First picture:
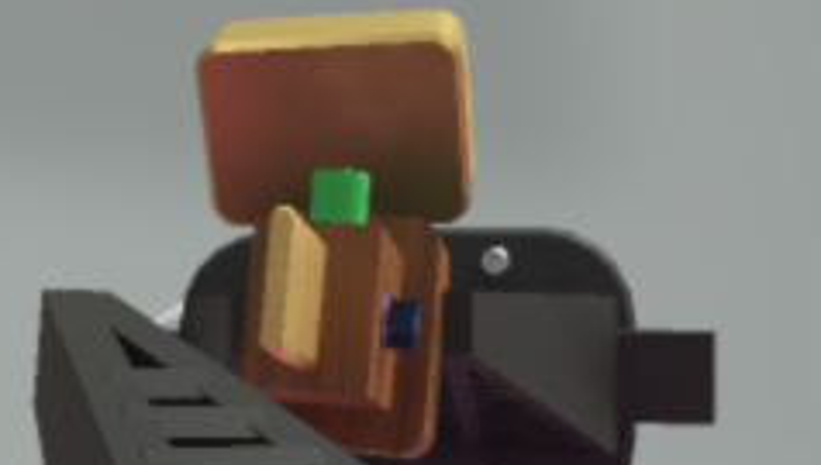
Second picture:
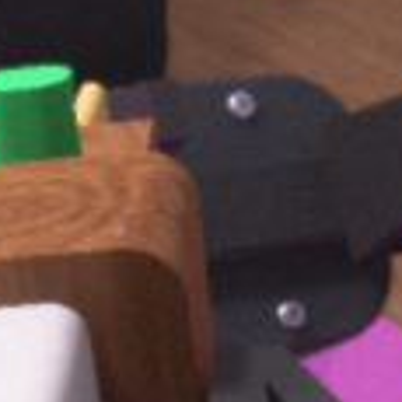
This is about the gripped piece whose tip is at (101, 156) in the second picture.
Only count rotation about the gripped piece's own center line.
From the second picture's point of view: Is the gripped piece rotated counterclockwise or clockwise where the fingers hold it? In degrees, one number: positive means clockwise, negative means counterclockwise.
-5

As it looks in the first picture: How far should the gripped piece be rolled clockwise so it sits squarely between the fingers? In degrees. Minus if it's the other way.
-5

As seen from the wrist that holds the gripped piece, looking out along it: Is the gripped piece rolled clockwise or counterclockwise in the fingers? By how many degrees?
counterclockwise, 5°

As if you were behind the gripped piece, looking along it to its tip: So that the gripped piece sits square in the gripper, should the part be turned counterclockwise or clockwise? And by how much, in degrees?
clockwise, 5°
